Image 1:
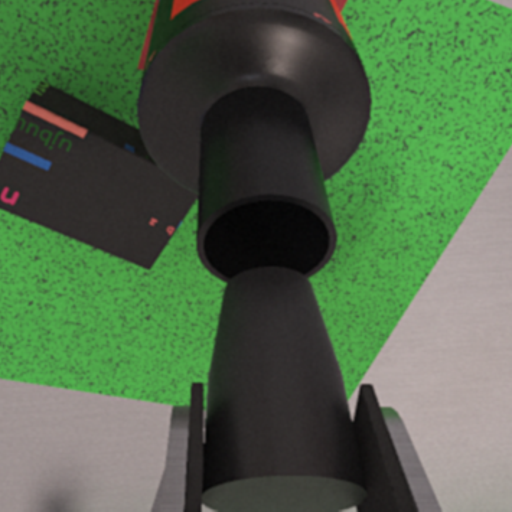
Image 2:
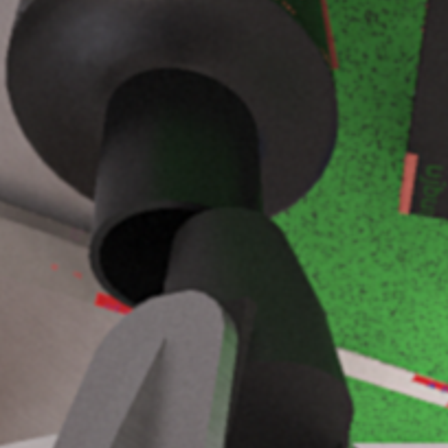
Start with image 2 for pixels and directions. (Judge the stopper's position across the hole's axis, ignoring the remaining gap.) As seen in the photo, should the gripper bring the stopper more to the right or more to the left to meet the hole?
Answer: It should bring it more to the left.
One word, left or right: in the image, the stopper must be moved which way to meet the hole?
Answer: left
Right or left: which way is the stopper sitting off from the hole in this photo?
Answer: right
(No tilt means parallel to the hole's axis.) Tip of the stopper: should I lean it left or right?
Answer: Right.
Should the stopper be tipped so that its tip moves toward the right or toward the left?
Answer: Its tip should move toward the right.
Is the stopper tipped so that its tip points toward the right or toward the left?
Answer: Its tip points toward the left.
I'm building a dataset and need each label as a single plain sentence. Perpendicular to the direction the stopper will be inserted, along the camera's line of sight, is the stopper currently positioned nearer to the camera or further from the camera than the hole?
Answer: It is positioned nearer to the camera.
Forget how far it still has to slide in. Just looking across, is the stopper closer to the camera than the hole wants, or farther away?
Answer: closer
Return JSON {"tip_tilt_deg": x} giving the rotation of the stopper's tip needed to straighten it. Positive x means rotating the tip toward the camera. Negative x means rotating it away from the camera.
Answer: {"tip_tilt_deg": 3}
